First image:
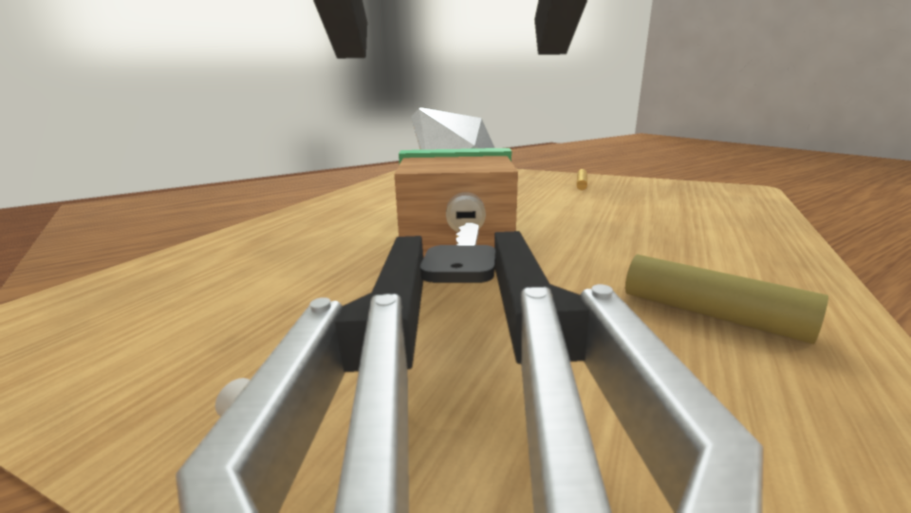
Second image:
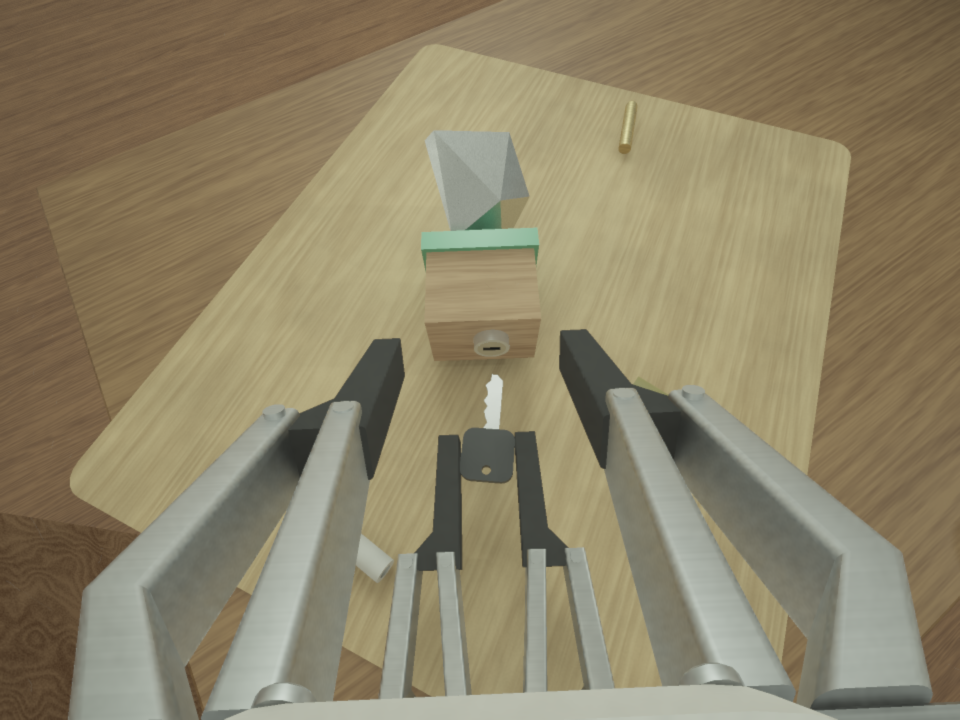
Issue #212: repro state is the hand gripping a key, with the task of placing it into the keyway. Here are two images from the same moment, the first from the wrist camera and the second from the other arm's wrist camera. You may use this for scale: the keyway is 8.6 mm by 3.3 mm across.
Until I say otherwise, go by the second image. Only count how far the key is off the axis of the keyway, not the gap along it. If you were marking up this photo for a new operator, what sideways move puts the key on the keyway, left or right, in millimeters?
Left, 0.8 mm

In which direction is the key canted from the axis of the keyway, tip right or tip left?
right

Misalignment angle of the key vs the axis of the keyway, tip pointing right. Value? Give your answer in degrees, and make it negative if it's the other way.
7.0
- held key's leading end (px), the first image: (469, 226)
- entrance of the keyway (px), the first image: (465, 214)
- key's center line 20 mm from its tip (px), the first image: (464, 243)
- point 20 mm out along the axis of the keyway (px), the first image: (467, 229)
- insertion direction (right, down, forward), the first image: [-0.02, -0.38, 0.92]
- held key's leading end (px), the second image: (494, 376)
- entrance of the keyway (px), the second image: (491, 348)
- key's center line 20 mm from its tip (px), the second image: (491, 415)
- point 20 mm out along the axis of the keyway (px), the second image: (493, 386)
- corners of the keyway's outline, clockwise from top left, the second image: (482, 347), (500, 346), (500, 349), (482, 350)
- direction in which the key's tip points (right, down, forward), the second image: [0.09, -0.89, 0.45]
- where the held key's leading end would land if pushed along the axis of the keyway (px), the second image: (493, 349)
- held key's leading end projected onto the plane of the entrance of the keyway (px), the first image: (467, 216)

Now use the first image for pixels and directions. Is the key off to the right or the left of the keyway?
It's off to the right.

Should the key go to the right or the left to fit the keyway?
It should go to the left.

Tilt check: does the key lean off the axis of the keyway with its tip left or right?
right
